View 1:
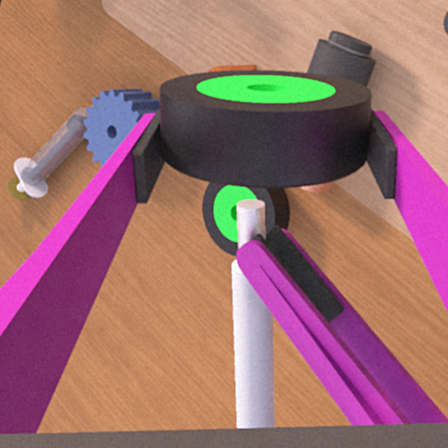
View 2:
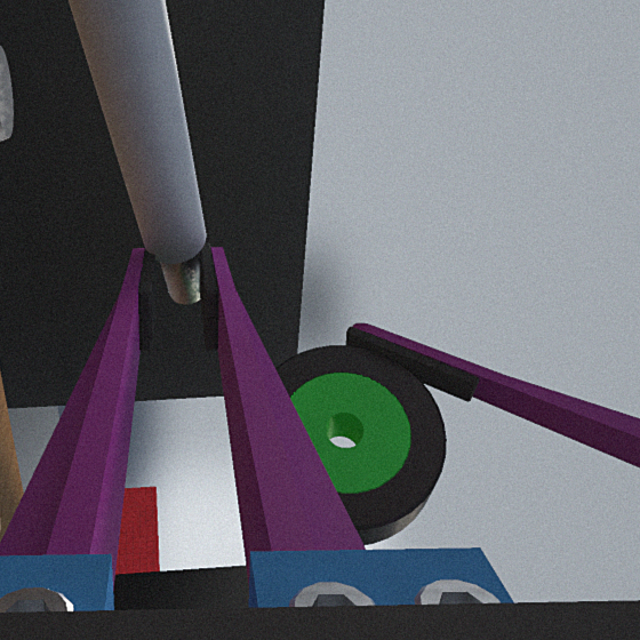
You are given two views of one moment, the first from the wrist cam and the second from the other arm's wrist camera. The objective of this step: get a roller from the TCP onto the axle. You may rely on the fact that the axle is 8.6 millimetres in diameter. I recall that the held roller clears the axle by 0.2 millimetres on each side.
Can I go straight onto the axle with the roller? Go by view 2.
No. Tilt the roller's tail end 2 degrees further from the camera, pivoting on its leading end. Move the roller 34.5 mm to the left and 25.5 mm further from the camera. Then slide it straight on.
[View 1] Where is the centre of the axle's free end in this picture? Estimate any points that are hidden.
(250, 204)
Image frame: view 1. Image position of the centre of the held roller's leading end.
(264, 154)
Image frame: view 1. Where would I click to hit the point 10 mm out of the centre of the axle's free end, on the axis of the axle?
(250, 173)
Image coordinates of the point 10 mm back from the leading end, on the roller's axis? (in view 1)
(265, 112)
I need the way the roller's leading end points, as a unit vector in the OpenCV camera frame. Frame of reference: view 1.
[-0.03, 0.96, 0.29]
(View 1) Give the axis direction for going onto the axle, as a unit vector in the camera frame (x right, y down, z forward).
[0.01, 0.96, 0.27]
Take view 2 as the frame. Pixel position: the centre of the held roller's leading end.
(344, 429)
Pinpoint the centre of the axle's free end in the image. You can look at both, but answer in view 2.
(187, 288)
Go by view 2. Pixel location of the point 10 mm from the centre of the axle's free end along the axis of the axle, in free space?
(192, 309)
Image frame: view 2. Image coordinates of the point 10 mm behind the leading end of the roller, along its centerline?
(342, 444)
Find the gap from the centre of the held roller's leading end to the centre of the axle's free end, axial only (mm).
28.5 mm
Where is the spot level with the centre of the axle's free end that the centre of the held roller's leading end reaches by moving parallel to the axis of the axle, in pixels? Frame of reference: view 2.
(353, 382)
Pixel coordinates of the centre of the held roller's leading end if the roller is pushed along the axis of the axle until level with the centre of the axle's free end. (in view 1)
(266, 266)
